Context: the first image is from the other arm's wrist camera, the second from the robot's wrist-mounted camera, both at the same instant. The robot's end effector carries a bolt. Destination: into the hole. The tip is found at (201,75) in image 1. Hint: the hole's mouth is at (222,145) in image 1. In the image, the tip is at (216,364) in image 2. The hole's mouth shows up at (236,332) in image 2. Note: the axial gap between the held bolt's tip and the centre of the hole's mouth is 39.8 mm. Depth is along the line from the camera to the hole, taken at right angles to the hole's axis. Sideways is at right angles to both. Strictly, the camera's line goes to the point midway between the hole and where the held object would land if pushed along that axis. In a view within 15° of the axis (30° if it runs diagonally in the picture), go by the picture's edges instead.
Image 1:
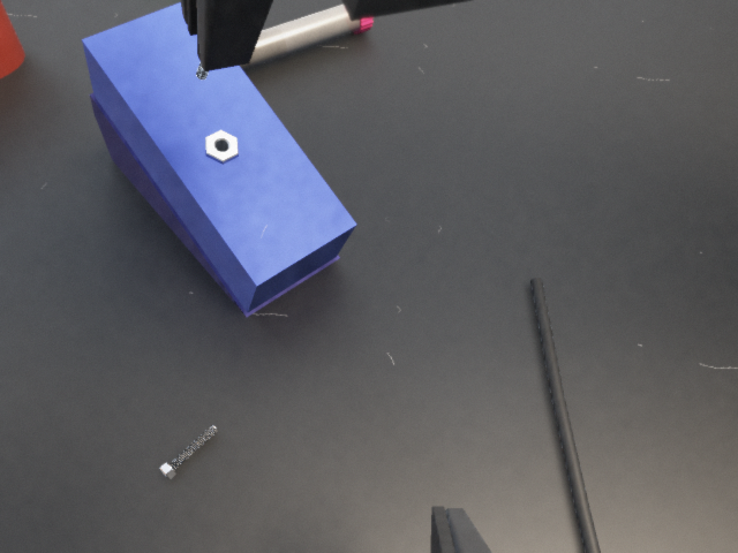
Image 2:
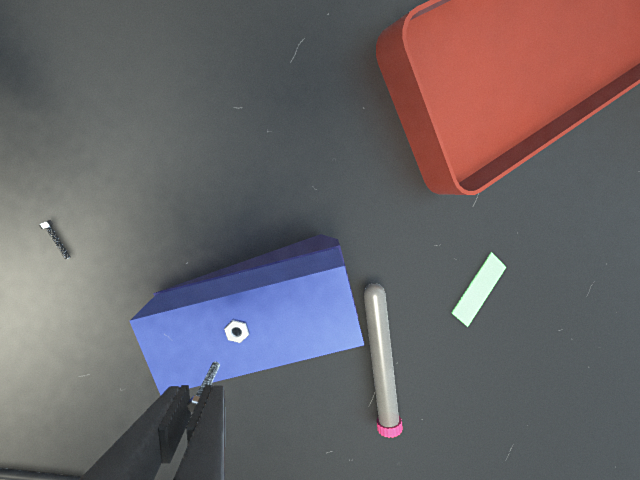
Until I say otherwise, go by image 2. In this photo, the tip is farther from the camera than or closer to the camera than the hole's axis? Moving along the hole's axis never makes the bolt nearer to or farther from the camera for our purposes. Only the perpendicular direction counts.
closer

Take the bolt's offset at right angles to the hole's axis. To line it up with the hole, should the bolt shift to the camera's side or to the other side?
the other side
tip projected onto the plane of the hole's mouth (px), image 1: (198,149)
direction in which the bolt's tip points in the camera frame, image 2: [0.08, -0.38, 0.92]
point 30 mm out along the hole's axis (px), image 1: (228,92)

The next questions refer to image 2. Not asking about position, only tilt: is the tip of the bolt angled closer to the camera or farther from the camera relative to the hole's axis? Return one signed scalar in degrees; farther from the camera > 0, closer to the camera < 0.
-10

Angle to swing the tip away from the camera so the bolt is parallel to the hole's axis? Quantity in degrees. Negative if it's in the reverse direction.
10
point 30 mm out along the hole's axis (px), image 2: (222,369)
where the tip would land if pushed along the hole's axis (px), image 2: (235,316)
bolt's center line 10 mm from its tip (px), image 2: (206,384)

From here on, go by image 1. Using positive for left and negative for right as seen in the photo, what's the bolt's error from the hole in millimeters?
+7.5 mm

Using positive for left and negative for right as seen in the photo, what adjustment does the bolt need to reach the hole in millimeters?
-7.5 mm

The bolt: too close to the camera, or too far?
Too close
